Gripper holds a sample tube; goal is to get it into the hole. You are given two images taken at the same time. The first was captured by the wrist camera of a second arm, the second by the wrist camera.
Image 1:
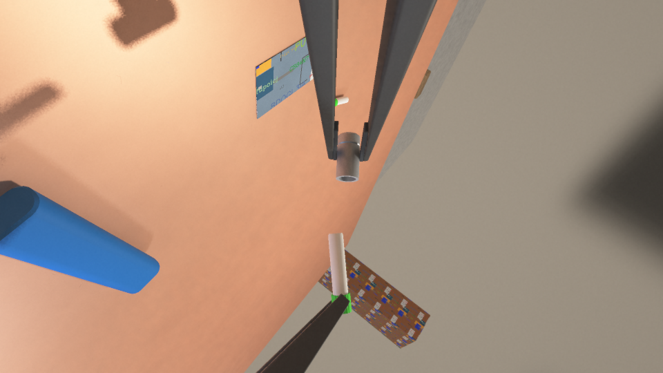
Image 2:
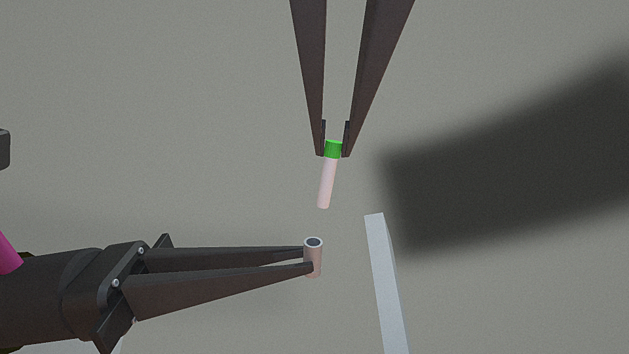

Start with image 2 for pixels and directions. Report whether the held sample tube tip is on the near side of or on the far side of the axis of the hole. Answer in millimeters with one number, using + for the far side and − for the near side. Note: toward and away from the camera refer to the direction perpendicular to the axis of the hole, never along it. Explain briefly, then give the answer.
Image 2: leading end at [322, 206], hole at [313, 242]
Image 1: leading end at [335, 233], hole at [347, 179]
Let g be the gap along the axis, d the offset away from image 2's camera, and s the offset to the right in image 2
s ≈ 4.5 mm
In image 2 it looks 21.8 mm out along the axis: 0.82 g + 0.57 d - 0.01 s = 21.8
In image 1 it looks -5.3 mm across the axis (right is positive): 1.0 d - 0.08 s = -5.3
Solving: g = 30.1 mm, d = -4.9 mm
=> -4.9
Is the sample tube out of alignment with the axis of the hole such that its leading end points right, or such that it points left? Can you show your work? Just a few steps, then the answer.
Leading end at [322, 206]
30 mm back along its center line: [330, 159]
If it were straight, that would be at [324, 161]
The difference has a component of 6.2 px right
At about 1.7 px/mm, that's 6.2 / 1.7 = 3.6 mm
Its rear end leans asin(3.6 / 30) = 7° that way, so its leading end points left
=> left
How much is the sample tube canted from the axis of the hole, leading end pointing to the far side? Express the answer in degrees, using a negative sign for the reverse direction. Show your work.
If it were straight, the sample tube would be seen about 61° from end-on
It's seen about 70° from end-on
Its rear end leans 70 - 61 = 9° to the far side, so its leading end points to the near side
=> -9
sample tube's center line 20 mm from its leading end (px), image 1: [338, 270]
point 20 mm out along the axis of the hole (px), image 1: [345, 214]
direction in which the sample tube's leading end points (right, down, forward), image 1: [-0.08, -0.99, 0.15]
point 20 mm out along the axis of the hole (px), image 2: [314, 215]
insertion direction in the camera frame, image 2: [-0.04, 0.92, 0.39]
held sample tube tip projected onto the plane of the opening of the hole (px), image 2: [319, 246]
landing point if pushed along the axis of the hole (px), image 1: [337, 180]
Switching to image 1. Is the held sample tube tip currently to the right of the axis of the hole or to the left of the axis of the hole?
left
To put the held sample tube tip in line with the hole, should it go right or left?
right
